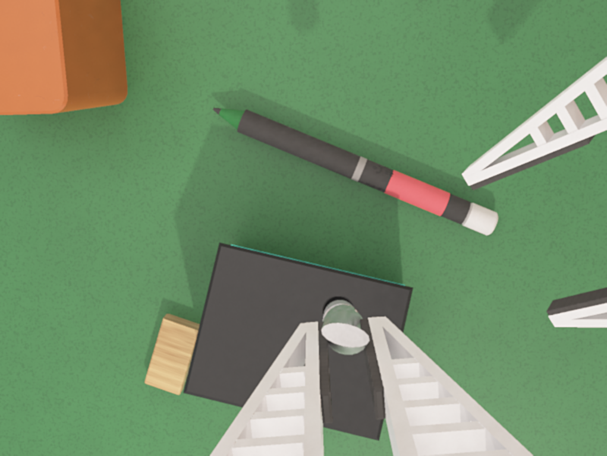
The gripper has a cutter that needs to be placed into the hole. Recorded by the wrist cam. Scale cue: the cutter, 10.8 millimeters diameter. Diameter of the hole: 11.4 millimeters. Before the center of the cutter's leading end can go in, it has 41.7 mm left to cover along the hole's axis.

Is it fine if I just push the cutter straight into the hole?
Yes. It's lined up and straight, so slide it straight in.
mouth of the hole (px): [338, 311]
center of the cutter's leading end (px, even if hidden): [339, 316]
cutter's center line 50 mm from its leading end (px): [342, 326]
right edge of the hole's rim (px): [352, 311]
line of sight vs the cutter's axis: 3.0°
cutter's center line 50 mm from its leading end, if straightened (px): [342, 326]
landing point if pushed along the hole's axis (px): [338, 310]
